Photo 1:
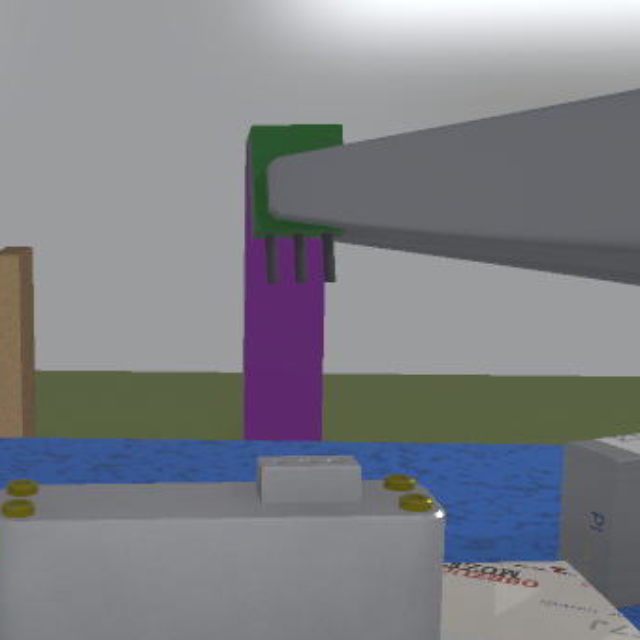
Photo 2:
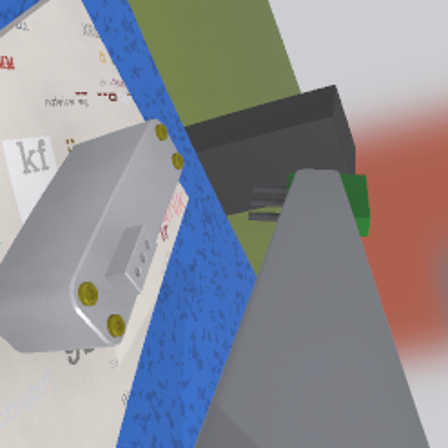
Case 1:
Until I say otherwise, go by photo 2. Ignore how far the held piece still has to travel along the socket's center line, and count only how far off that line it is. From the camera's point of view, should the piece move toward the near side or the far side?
Toward the far side.
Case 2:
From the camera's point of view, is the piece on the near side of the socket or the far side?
The near side.
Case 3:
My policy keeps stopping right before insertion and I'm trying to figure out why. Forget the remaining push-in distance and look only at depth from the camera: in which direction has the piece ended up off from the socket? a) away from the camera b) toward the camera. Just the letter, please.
b
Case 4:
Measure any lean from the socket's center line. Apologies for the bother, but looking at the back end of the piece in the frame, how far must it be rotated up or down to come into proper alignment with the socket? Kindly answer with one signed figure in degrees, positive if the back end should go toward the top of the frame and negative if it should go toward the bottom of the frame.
+14°
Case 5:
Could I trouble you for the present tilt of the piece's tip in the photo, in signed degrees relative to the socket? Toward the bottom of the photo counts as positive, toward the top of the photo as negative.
-14°
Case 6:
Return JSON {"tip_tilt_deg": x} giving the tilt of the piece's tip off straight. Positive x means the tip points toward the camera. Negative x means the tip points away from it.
{"tip_tilt_deg": 13}
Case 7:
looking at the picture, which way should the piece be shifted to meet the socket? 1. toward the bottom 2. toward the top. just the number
1
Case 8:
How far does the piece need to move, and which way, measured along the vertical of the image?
8.0 mm toward the bottom
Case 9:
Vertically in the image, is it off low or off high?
High
